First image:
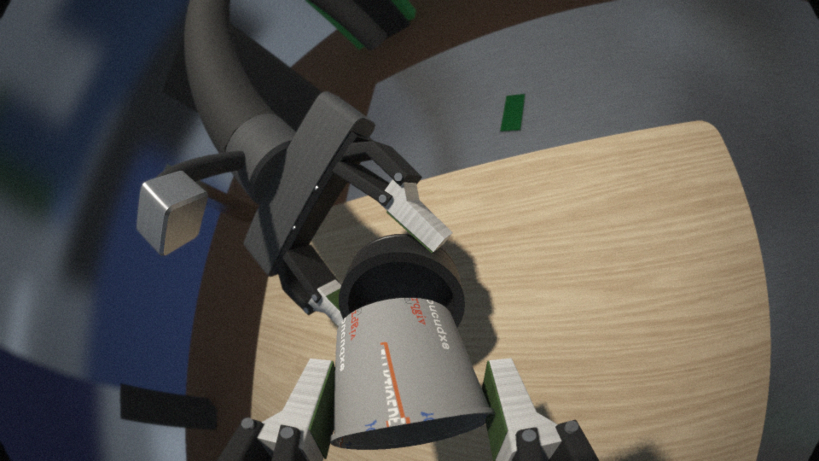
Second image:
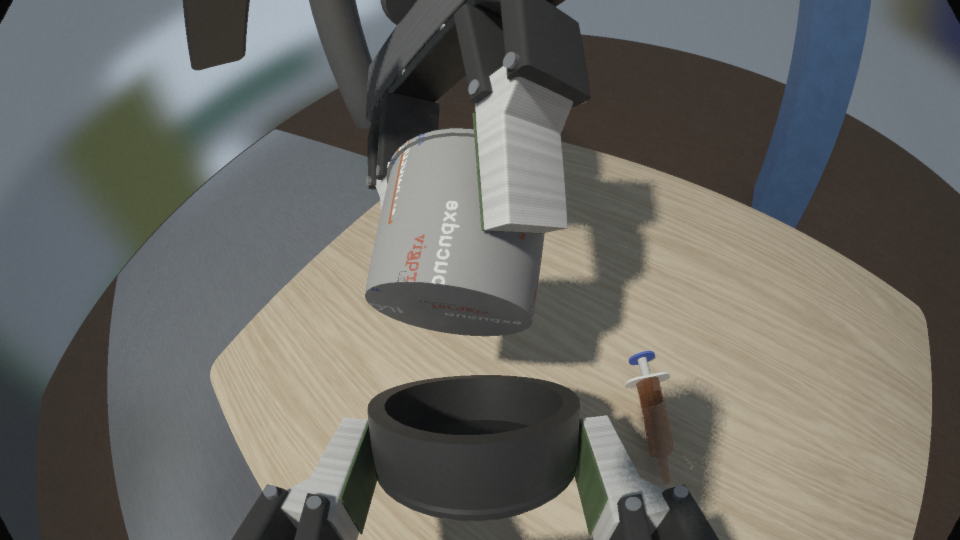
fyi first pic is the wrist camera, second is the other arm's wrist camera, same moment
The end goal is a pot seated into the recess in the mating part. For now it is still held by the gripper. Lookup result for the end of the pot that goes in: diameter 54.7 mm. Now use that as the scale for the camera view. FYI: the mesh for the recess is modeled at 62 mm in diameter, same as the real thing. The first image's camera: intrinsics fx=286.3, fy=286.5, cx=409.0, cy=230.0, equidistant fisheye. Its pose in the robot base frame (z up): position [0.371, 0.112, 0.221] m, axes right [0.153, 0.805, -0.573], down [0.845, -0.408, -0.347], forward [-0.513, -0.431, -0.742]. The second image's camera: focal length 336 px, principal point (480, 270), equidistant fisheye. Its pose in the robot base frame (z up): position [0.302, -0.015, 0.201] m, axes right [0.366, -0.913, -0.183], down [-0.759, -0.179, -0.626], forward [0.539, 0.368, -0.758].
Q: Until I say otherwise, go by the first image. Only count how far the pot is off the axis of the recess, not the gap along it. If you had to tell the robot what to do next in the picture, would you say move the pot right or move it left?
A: I'd say move it right.
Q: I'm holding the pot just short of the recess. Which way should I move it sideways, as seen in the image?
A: Right.
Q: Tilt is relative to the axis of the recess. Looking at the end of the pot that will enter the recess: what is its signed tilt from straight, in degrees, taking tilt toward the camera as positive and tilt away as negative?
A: 18°
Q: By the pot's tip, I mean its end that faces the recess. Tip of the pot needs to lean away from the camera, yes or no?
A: Yes
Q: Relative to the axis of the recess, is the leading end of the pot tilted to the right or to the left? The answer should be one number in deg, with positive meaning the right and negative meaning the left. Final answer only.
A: -13
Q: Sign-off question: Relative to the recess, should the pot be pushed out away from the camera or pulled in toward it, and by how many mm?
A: Out away from the camera, 9.3 mm
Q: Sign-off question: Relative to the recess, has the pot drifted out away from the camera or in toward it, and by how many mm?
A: In toward the camera, 9.3 mm
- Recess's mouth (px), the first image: (401, 309)
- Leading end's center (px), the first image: (395, 332)
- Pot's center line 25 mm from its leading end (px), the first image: (404, 381)
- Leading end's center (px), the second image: (447, 314)
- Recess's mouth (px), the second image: (473, 399)
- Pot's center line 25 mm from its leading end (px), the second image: (458, 247)
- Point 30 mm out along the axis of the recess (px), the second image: (470, 315)
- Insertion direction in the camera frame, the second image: [0.03, 1.00, -0.07]
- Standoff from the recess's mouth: 30.8 mm
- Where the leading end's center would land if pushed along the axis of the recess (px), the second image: (451, 405)
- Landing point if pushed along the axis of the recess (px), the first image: (399, 295)
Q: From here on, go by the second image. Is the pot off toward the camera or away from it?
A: toward
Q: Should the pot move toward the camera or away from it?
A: away
